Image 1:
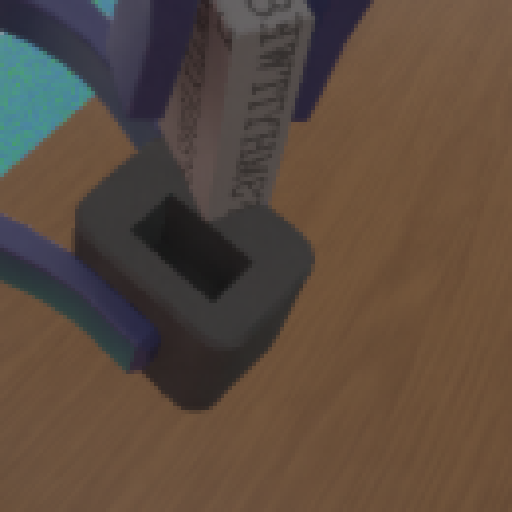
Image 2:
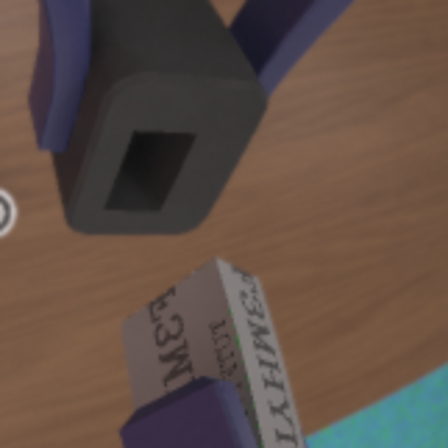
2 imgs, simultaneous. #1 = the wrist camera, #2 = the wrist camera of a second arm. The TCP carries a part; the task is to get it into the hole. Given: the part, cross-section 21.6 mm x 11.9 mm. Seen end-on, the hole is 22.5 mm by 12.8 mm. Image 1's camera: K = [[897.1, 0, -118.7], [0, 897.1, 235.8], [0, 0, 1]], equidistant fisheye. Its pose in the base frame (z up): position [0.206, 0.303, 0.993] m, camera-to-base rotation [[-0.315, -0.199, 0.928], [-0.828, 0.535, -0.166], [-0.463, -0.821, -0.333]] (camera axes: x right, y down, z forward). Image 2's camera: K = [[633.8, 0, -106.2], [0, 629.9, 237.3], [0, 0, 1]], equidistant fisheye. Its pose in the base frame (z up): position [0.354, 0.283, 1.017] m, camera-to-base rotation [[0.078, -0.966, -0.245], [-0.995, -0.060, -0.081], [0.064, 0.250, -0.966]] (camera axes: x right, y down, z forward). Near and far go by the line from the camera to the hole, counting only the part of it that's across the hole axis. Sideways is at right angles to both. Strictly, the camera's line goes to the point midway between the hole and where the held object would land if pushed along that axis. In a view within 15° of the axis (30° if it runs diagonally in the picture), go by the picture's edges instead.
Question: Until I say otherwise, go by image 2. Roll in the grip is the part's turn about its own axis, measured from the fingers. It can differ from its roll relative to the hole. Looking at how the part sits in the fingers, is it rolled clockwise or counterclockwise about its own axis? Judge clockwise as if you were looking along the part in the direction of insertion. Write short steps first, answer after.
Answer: Across its tip, its midline runs from [143, 329] to [237, 266]
Square in the fingers, that would run from [136, 326] to [243, 270]
So it's rolled about 10° counterclockwise
So: counterclockwise
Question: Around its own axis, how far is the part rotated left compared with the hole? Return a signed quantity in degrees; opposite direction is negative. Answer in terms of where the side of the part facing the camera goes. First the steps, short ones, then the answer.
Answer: Across its tip, its midline runs from [143, 329] to [237, 266]
Matched to the hole, that would run from [166, 332] to [213, 261]
So it's rolled about 27° right
So: -27
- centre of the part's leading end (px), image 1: [212, 161]
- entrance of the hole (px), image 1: [191, 246]
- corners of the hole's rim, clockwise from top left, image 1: [128, 230], [171, 192], [254, 262], [213, 304]
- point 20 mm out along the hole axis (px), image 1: [206, 189]
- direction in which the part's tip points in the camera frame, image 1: [0.21, 0.50, 0.84]
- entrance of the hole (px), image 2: [148, 174]
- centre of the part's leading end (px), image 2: [188, 299]
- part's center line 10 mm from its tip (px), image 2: [200, 352]
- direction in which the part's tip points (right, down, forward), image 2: [0.04, -0.78, 0.62]
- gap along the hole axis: 28.0 mm
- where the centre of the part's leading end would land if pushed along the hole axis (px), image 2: [149, 172]
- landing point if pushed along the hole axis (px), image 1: [190, 244]
